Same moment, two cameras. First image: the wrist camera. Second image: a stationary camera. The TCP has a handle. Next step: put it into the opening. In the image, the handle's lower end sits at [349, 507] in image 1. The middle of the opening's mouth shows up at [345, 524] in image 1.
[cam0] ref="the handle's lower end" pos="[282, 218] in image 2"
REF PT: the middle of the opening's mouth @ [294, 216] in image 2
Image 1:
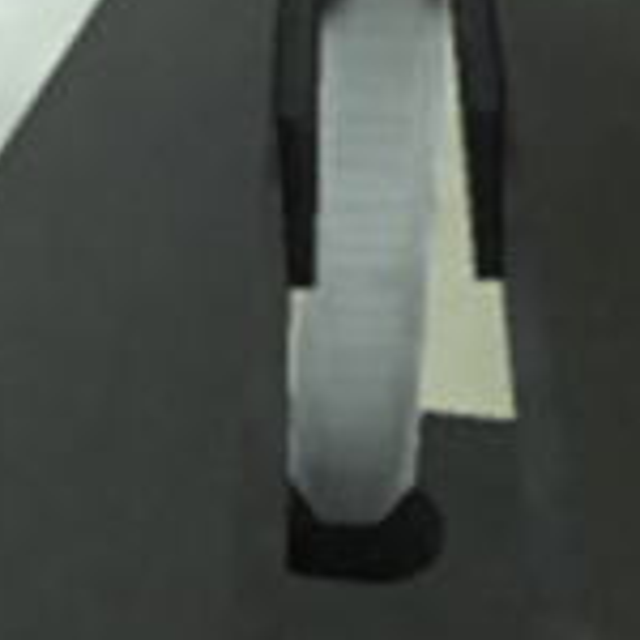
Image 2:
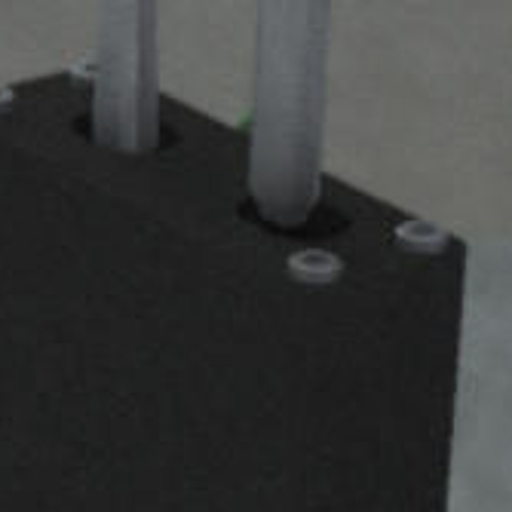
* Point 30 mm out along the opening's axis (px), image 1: [364, 228]
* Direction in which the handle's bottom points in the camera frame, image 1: [-0.06, 0.87, 0.48]
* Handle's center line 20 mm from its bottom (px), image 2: [290, 73]
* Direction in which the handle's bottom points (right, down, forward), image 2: [-0.02, 0.86, 0.51]
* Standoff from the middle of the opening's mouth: 0 mm
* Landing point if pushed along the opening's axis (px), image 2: [282, 219]
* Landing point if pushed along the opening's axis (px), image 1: [349, 508]
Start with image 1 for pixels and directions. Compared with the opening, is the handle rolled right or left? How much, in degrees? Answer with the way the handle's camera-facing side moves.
Right, 7°
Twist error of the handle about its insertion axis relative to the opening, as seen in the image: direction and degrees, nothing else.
counterclockwise 7°
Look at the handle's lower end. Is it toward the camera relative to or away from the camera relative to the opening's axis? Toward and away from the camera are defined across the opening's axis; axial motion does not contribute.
Away
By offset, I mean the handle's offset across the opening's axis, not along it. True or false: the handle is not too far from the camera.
False
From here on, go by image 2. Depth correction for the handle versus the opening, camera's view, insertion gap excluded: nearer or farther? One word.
farther
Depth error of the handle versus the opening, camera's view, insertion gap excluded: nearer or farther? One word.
nearer
